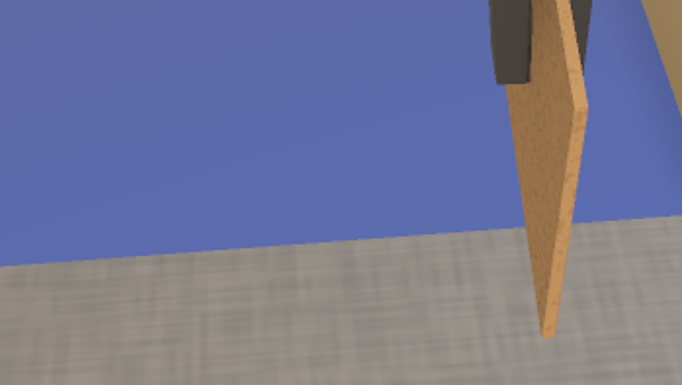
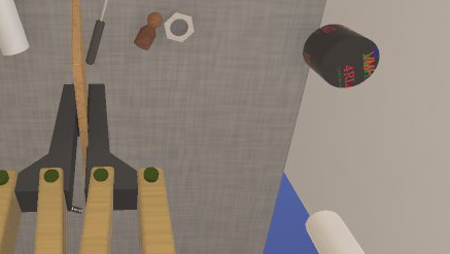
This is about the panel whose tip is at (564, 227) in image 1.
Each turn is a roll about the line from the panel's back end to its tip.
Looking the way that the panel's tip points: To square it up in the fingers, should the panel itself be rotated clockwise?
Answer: yes
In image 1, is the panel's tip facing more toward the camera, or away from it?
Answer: toward
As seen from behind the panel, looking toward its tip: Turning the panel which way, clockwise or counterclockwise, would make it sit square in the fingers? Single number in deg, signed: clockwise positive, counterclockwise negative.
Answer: 4
